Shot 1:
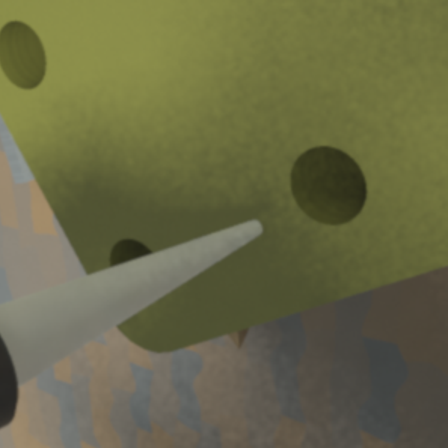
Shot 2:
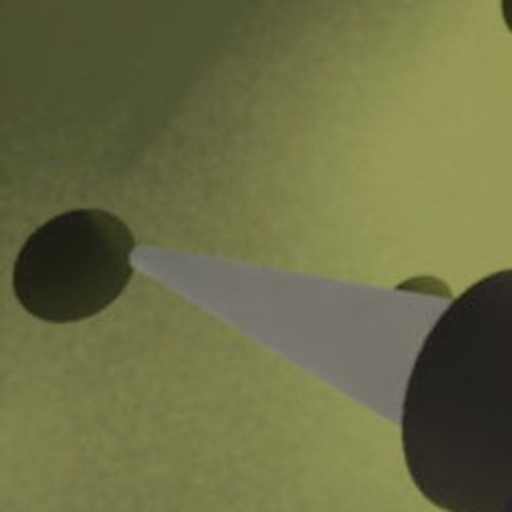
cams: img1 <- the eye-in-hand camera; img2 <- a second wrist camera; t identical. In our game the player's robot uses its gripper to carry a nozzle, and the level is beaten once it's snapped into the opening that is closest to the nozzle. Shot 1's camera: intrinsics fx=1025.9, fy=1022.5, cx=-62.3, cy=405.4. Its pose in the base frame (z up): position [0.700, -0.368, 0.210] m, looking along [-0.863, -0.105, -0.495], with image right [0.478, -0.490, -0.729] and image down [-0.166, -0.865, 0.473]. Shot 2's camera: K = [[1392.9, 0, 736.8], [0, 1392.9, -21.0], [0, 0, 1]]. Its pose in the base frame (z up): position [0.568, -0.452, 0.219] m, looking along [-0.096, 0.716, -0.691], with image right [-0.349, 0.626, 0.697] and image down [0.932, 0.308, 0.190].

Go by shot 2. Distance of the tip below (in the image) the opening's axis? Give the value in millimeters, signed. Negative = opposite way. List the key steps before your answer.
Tip at (141, 256), opening at (76, 265)
Gap along the axis ≈ 11.5 mm
Pushed straight in, it lands at (95, 219)
Its miss has a component of 39.5 px toward the top of the picture
Scale that way ≈ 9.11 px/mm
Offset = 39.5 / 9.11 = 4.3 mm
=> -4.3
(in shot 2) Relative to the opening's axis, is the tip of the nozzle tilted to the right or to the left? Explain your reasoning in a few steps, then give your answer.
Tip at (141, 256)
30 mm back along its center line: (336, 329)
If it were straight, that would be at (289, 378)
The difference has a component of 55.8 px to the right
At about 12.11 px/mm, that's 55.8 / 12.11 = 4.6 mm
Its tail end leans asin(4.6 / 30) = 9° that way, so its tip points to the left
=> Left
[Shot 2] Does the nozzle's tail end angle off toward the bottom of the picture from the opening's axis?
No
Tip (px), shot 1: (256, 227)
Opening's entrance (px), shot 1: (327, 186)
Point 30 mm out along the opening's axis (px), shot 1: (202, 270)
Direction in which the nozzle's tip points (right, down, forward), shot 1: [0.83, -0.41, 0.37]
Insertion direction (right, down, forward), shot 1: [0.73, -0.47, 0.49]
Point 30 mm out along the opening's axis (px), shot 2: (204, 381)
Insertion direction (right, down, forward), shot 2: [-0.70, -0.19, 0.69]
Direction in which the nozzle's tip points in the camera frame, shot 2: [-0.80, -0.08, 0.60]
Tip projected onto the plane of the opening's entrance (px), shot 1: (300, 197)
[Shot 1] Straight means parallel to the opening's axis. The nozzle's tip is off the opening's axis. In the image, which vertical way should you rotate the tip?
Up
